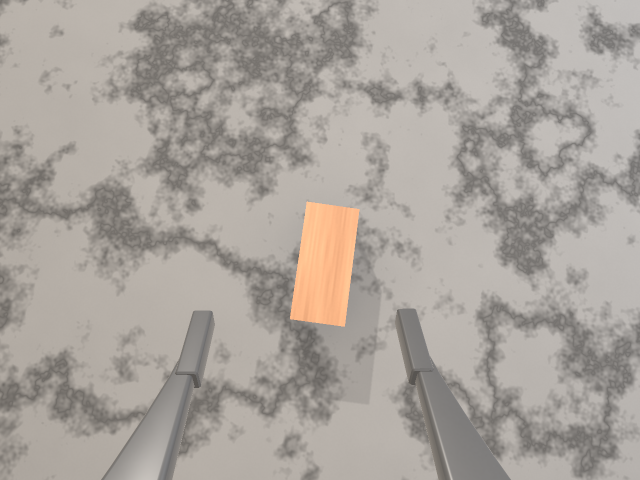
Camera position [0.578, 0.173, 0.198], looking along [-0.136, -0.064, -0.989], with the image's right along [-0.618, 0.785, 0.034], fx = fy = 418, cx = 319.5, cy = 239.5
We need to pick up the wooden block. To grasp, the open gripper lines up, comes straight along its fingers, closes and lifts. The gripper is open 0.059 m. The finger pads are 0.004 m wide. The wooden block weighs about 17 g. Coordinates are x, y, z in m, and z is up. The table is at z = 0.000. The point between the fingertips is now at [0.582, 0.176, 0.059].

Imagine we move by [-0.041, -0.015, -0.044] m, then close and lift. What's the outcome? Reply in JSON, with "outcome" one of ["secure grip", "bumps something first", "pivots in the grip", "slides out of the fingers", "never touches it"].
{"outcome": "secure grip"}
